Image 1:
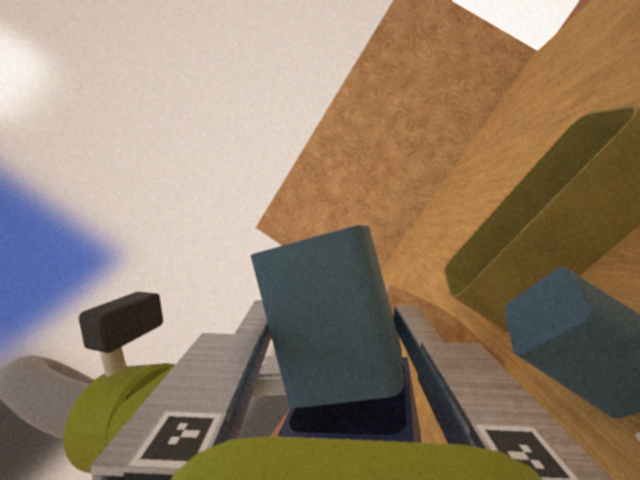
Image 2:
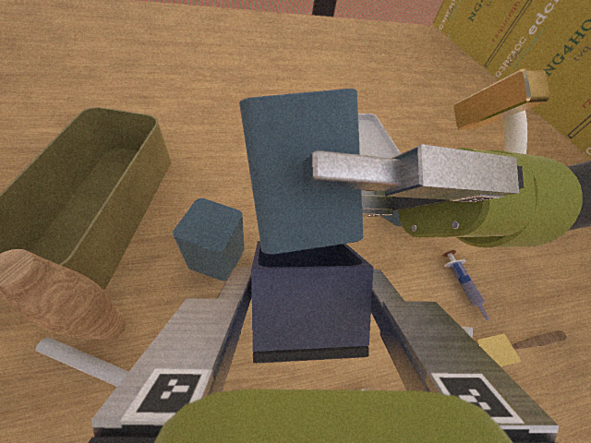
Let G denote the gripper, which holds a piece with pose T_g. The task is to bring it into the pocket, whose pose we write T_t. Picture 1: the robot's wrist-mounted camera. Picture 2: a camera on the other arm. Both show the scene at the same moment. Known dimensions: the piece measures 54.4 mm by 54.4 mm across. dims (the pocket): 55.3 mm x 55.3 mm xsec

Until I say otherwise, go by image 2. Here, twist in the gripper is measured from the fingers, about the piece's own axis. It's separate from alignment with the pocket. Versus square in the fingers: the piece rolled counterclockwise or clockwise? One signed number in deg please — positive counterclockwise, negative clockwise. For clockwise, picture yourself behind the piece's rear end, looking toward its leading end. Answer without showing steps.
-14
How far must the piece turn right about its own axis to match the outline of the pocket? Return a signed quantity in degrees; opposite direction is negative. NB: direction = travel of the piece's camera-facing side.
-2
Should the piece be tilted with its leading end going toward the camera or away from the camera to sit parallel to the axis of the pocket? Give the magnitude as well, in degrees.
Toward, 7°
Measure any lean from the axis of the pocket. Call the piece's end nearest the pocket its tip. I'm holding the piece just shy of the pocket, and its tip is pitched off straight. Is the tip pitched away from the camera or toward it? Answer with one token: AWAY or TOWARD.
AWAY
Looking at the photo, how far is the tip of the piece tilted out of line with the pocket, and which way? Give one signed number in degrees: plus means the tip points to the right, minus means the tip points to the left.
6°
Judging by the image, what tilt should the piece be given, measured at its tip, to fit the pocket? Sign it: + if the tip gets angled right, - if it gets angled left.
-6°
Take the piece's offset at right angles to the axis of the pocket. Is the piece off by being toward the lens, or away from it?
Away from the lens, 1.8 mm.
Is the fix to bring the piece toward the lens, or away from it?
Toward the lens, 1.8 mm.
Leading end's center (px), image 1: (350, 372)
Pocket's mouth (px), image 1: (351, 391)
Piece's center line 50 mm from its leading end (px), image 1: (325, 279)
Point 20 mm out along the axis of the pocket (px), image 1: (344, 356)
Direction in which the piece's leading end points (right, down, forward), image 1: [0.25, 0.97, -0.03]
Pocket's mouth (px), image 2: (305, 251)
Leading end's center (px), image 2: (306, 232)
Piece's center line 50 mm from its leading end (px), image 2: (298, 146)
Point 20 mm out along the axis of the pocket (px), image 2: (306, 218)
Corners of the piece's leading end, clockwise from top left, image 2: (262, 227), (337, 216), (366, 240), (262, 256)
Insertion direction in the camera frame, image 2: [-0.01, 0.99, 0.15]
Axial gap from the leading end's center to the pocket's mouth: 11.1 mm
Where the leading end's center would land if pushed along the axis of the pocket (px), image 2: (306, 250)
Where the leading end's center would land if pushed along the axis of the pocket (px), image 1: (354, 392)
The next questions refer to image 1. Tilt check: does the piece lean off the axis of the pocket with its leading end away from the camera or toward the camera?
Toward
